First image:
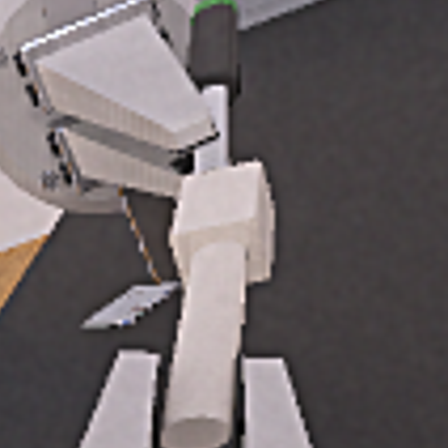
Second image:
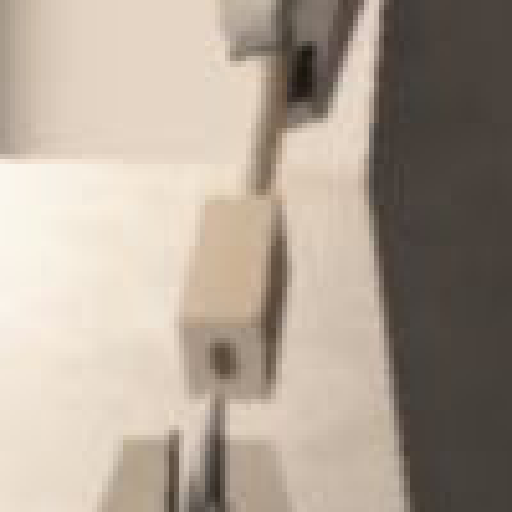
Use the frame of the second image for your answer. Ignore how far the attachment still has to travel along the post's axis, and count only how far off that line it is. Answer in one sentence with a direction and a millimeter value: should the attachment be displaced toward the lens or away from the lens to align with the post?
It should be displaced 3.4 mm toward the lens.
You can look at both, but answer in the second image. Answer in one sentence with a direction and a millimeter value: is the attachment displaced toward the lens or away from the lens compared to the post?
It is displaced 3.4 mm away from the lens.
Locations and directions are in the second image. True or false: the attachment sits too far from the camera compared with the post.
True
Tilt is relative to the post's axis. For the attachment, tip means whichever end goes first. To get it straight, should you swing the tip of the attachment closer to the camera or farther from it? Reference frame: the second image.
closer
